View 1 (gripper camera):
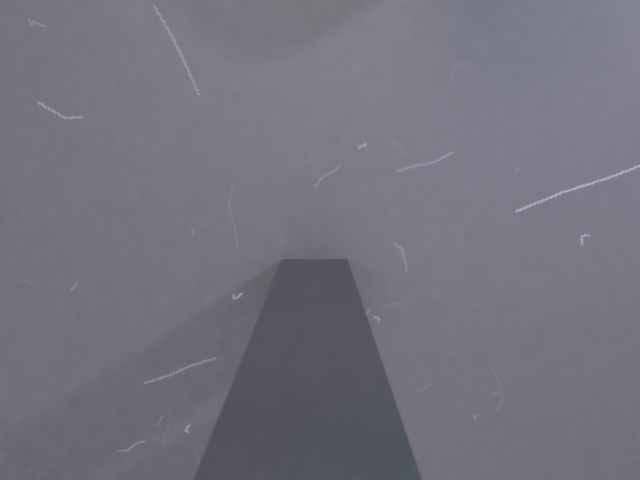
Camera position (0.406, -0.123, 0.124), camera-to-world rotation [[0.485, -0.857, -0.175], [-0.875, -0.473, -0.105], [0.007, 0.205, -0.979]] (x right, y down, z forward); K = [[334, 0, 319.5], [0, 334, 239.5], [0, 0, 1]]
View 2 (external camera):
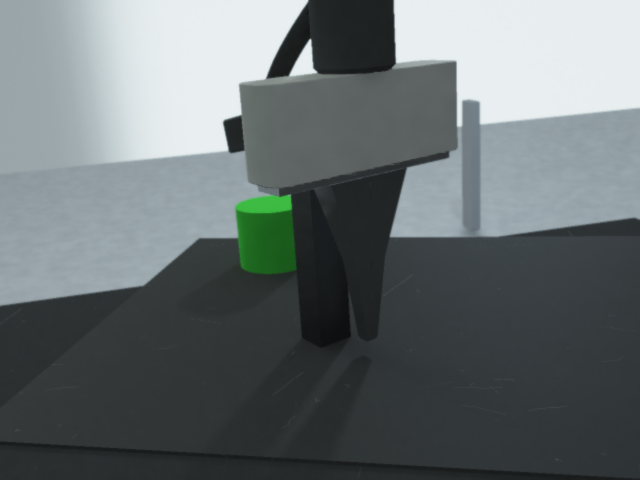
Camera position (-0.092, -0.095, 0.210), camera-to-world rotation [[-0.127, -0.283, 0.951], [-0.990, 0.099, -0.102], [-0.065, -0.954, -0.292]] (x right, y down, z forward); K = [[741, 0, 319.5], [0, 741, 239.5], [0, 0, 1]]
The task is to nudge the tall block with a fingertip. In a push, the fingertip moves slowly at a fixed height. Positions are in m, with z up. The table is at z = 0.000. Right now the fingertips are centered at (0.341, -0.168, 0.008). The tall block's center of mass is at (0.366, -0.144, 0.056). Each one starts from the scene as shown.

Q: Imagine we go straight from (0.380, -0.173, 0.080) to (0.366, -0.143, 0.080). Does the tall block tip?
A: Yes

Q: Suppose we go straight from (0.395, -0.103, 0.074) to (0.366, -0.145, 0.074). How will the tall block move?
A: It starts to tip over.
